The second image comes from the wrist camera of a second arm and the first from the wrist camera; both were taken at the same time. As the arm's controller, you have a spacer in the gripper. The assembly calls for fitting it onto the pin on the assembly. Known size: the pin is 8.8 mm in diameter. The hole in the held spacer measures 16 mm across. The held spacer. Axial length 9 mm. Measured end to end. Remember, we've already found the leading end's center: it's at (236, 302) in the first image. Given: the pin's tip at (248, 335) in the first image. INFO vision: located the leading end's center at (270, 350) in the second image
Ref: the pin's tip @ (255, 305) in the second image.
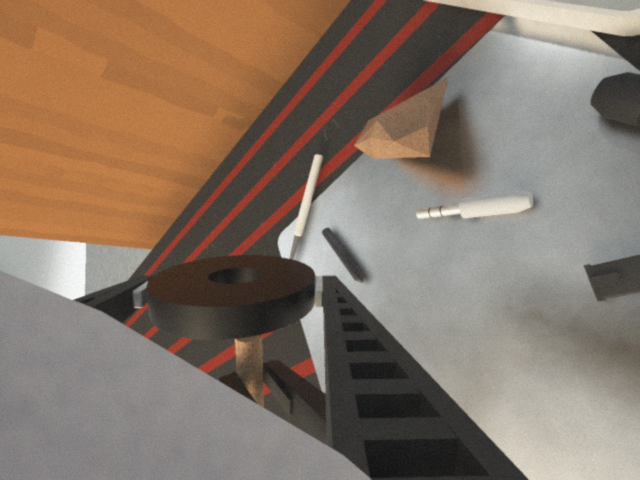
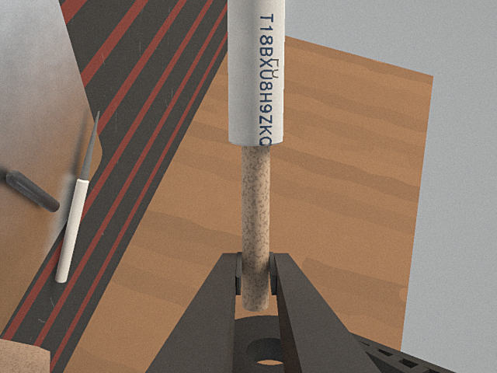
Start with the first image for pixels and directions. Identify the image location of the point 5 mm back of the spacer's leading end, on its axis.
(236, 286)
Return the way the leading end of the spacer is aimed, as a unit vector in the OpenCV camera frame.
[-0.01, 0.98, 0.19]
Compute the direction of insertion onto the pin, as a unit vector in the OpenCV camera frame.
[-0.01, 0.98, 0.19]
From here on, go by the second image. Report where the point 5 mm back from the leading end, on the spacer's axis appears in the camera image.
(270, 364)
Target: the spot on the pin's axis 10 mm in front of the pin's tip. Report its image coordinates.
(255, 332)
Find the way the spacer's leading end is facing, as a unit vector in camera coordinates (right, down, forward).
[0.00, -0.97, -0.24]
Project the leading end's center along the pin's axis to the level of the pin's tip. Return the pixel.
(270, 311)
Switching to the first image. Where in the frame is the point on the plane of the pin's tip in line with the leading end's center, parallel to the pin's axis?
(238, 344)
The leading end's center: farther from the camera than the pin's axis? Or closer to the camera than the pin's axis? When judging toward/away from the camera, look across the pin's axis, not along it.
closer
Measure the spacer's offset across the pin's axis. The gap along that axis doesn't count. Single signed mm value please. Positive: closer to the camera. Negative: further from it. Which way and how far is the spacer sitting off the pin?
5.5
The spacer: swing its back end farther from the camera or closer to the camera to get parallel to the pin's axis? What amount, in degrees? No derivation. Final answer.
0°
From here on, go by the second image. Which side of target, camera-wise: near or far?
Near.
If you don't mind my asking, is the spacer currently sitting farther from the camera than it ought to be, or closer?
closer
